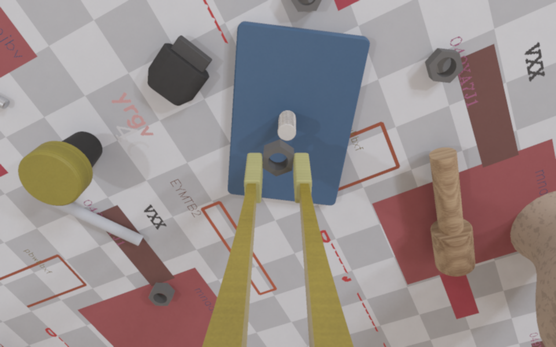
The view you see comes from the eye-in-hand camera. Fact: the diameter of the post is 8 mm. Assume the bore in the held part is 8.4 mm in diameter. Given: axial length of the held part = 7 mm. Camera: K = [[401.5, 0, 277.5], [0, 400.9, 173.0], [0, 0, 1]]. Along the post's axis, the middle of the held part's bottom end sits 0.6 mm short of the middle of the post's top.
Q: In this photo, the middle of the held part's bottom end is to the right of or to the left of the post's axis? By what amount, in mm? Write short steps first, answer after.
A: Leading end at [278, 153], post at [286, 132]
Gap along the axis ≈ 0.6 mm
Pushed straight on, it lands at [278, 153]
Its miss has a component of 7.2 px to the left
Scale that way ≈ 2.32 px/mm
Offset = 7.2 / 2.32 = 3.1 mm
Answer: Left, 3.1 mm

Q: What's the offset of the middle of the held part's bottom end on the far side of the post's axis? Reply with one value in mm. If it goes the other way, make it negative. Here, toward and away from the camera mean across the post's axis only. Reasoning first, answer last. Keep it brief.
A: Leading end at [278, 153], post at [286, 132]
Gap along the axis ≈ 0.6 mm
Pushed straight on, it lands at [278, 153]
Its miss has a component of 21.2 px further from the camera
Scale that way ≈ 2.11 px/mm
Offset = 21.2 / 2.11 = 10.0 mm
Answer: 10.0

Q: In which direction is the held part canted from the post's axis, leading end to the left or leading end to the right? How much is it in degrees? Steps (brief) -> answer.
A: Leading end at [278, 153]
10 mm back along its center line: [278, 165]
If it were straight, that would be at [277, 164]
The difference has a component of 1.1 px to the right
At about 2.41 px/mm, that's 1.1 / 2.41 = 0.5 mm
Its tail end leans asin(0.5 / 10) = 3° that way, so its leading end points to the left
Answer: Left, 3 deg

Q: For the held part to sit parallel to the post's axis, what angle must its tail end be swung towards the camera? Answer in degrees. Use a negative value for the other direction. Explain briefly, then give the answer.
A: If it were straight, the held part would be seen about 26° from end-on
It's seen about 29° from end-on
Its tail end leans 29 - 26 = 3° further from the camera, so its leading end points nearer to the camera
Answer: 3
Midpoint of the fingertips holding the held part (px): [278, 163]
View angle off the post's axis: 23 deg
